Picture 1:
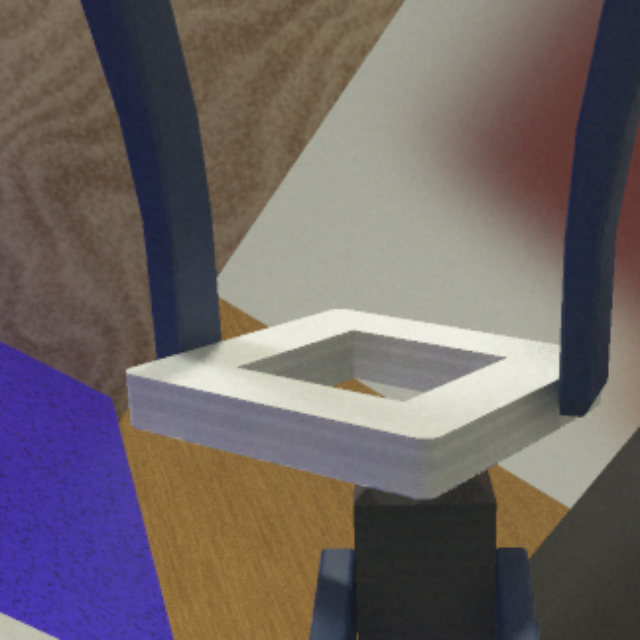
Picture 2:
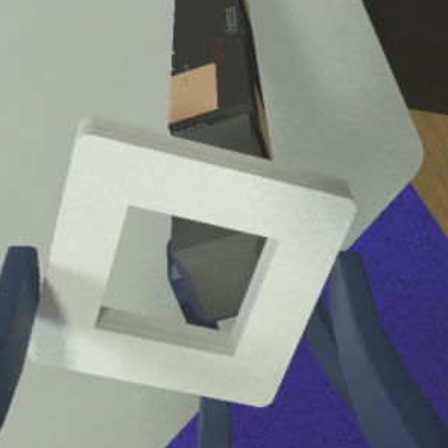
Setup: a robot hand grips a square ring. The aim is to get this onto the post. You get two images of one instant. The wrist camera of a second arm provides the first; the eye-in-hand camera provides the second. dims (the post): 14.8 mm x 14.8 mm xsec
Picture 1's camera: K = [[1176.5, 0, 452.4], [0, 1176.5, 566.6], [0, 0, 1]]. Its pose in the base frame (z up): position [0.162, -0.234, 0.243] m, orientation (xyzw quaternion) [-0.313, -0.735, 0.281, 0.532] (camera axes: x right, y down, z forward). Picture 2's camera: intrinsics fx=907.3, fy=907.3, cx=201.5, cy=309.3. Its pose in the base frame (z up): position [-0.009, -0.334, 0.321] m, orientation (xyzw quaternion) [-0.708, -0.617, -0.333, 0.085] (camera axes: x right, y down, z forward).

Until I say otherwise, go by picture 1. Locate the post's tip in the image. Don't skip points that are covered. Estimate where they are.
(422, 462)
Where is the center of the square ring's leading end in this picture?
(375, 414)
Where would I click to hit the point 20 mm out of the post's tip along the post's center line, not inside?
(420, 274)
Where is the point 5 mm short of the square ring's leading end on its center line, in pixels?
(375, 371)
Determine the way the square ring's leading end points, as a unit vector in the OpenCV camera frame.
[-0.03, 0.91, 0.42]
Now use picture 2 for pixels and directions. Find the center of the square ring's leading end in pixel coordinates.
(183, 262)
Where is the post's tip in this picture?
(230, 285)
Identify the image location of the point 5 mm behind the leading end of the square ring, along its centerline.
(183, 281)
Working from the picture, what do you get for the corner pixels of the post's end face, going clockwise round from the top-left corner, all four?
(186, 267), (253, 248), (273, 303), (208, 320)
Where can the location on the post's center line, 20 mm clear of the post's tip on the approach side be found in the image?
(235, 367)
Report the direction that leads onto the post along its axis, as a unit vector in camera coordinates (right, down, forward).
[-0.01, -0.58, 0.81]
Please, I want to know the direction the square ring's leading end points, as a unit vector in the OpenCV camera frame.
[-0.03, -0.59, 0.81]
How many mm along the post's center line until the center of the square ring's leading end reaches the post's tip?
2.9 mm
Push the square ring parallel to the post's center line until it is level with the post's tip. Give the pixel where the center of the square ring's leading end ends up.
(183, 252)
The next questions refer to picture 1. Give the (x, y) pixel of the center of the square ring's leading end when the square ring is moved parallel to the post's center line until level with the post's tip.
(376, 439)
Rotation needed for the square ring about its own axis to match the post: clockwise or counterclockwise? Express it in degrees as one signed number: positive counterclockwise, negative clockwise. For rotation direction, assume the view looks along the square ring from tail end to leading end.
+35
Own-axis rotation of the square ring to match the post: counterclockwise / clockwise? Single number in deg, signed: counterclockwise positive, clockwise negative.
+35
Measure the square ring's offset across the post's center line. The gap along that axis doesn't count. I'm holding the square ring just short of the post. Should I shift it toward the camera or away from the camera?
I should shift it toward the camera.
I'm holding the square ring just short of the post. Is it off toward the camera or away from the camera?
It's off away from the camera.
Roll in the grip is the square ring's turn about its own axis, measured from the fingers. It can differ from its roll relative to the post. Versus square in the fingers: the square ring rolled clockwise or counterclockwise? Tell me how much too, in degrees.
clockwise, 15°
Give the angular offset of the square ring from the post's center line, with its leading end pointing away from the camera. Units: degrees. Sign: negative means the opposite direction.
+1
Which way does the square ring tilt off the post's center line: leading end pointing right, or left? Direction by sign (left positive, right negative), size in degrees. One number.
+1
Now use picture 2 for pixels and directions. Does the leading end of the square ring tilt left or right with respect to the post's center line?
left
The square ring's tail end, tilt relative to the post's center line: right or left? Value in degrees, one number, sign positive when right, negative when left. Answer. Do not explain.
+2
